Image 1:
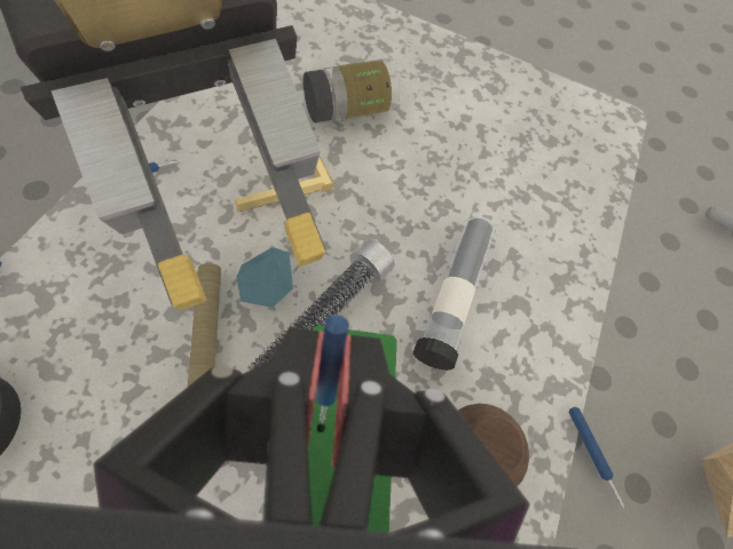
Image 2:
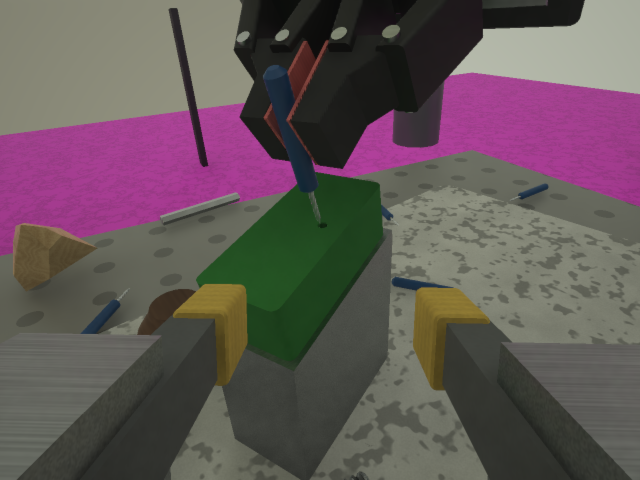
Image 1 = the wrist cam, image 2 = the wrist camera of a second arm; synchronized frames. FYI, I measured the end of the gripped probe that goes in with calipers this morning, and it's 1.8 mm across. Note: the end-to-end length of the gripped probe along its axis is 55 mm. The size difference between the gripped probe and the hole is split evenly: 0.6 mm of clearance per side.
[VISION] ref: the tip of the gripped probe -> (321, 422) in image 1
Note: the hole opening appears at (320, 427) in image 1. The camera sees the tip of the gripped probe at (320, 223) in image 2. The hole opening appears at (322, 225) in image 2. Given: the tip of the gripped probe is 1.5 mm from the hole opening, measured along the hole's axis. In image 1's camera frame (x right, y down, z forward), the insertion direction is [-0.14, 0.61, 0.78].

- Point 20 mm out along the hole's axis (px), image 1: (324, 404)
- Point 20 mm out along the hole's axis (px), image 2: (313, 176)
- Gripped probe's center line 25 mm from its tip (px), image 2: (302, 165)
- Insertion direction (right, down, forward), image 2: [0.15, 0.77, 0.62]
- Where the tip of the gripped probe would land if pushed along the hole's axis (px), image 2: (320, 227)
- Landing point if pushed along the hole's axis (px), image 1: (321, 424)
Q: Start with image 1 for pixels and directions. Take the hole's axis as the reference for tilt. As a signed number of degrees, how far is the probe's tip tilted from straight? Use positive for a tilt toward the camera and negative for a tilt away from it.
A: +7°
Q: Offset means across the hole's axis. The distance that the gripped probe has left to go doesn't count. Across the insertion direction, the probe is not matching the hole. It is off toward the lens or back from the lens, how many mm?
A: Back from the lens, 1.3 mm.
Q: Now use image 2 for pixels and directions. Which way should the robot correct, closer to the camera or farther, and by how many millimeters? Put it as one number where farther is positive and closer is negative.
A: +1.0 mm
